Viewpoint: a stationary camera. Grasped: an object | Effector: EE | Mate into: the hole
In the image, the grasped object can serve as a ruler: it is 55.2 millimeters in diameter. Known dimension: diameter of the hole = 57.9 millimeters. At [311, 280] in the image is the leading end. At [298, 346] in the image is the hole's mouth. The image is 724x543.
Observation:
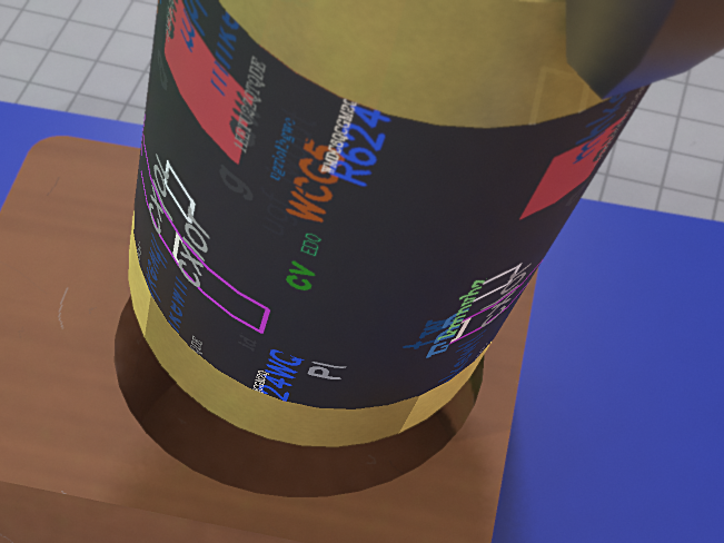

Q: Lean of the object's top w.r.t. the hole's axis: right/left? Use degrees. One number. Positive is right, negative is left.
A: 8

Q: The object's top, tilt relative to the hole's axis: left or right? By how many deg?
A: Right, 8°

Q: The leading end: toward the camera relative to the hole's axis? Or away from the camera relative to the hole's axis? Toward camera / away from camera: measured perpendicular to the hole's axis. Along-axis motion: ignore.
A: Away

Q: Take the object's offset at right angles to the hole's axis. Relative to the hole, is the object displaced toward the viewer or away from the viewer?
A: Away from the viewer

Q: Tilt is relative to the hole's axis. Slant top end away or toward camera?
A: away

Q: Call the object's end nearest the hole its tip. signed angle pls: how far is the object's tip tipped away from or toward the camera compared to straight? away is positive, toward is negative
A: +14°

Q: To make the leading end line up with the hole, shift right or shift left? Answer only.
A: Left

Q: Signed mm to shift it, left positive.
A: 1.4 mm
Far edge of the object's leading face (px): [324, 137]
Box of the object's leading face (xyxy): [142, 135, 477, 438]
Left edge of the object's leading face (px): [142, 261]
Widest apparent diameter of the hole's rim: 369 px
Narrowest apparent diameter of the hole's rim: 280 px
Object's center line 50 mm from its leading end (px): [379, 85]
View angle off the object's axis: 30°
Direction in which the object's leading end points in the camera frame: [-0.12, 0.38, 0.92]
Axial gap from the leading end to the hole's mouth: 14.0 mm
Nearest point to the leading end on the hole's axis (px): [301, 285]
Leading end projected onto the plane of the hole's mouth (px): [308, 342]
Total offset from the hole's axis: 1.7 mm
